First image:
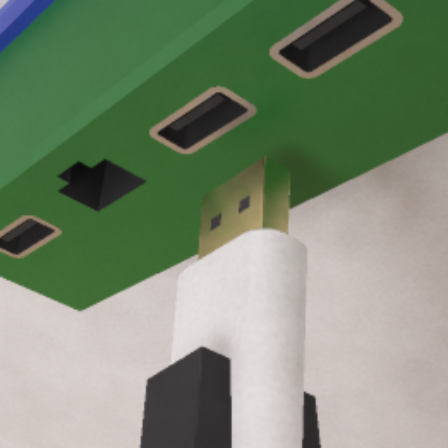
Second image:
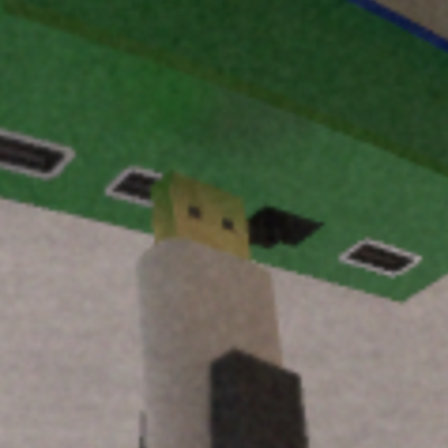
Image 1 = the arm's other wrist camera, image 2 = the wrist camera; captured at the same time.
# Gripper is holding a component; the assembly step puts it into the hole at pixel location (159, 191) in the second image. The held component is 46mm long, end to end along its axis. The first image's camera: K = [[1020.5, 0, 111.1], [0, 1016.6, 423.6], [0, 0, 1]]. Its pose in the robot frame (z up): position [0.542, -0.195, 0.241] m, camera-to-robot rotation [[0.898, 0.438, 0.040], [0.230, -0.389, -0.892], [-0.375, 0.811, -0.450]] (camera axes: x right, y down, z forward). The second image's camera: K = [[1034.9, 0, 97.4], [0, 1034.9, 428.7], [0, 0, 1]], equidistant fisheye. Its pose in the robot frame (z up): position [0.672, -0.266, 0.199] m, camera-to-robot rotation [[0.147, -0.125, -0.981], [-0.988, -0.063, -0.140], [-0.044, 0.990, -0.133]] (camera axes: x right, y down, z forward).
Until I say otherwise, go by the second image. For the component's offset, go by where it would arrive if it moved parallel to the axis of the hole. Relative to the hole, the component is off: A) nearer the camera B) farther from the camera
A
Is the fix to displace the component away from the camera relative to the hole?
Yes
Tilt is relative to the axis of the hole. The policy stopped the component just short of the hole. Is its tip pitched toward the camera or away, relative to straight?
Its tip is pitched away from the camera.
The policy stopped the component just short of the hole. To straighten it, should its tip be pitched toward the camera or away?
Its tip should be pitched toward the camera.
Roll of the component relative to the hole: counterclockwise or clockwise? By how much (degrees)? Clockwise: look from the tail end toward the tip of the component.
0.0°
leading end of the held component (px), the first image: (245, 183)
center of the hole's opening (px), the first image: (201, 121)
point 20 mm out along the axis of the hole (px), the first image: (181, 261)
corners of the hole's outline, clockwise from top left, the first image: (155, 133), (219, 90), (250, 109), (185, 150)
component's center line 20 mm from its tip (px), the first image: (237, 319)
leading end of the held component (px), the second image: (197, 192)
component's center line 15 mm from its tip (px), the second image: (207, 289)
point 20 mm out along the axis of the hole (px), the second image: (180, 318)
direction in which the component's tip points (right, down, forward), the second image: [-0.03, -0.91, 0.41]
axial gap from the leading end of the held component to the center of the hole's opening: 5 mm
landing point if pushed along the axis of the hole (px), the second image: (190, 159)
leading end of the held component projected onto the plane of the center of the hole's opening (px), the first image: (249, 148)
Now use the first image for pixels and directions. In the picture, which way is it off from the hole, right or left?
right
